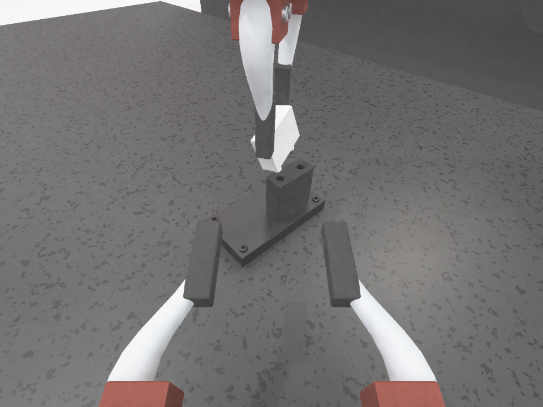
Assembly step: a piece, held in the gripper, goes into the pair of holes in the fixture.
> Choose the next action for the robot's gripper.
Tilt the piece's back end 18° to the right and 7° away from the viewer, pivoting on its lower end. Twist it 19° clockwise, as seen from its back end. Shift the piece 4.9 mm to the right and 3.9 mm away from the viewer. Then push it straight in.
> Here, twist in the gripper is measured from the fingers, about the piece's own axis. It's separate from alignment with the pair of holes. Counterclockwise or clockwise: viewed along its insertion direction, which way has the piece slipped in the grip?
It has slipped clockwise in the grip.
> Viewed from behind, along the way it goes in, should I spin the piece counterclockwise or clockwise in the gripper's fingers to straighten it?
counterclockwise
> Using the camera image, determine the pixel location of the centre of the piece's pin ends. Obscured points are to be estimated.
[284, 159]
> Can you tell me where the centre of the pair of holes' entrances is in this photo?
[290, 172]
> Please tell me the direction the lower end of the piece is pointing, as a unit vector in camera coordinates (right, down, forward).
[0.29, 0.61, 0.74]
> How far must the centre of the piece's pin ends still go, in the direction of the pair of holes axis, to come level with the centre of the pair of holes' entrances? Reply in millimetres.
13.0 mm
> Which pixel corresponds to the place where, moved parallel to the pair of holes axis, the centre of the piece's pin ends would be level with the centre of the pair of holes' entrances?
[283, 175]
